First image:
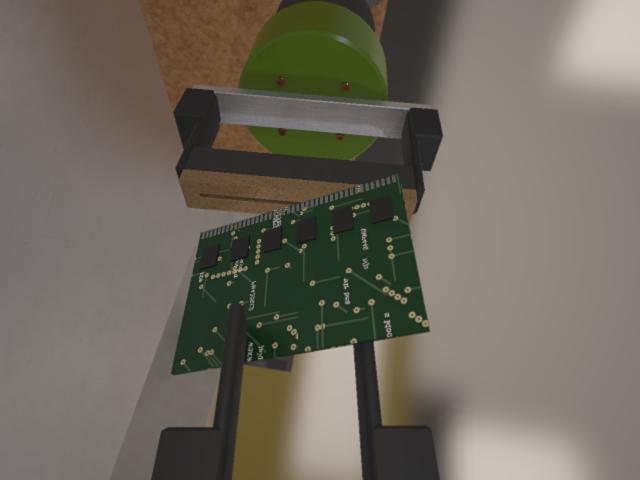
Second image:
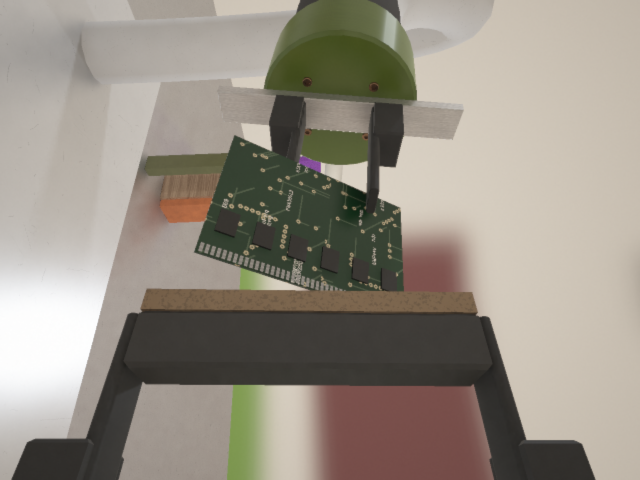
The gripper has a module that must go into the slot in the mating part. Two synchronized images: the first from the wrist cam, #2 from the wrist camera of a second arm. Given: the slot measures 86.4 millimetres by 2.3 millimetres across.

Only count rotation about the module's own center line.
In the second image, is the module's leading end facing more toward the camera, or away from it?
Toward
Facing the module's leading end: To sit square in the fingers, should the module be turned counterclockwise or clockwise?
Counterclockwise
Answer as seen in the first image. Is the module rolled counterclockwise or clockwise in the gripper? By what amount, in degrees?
26 degrees counterclockwise
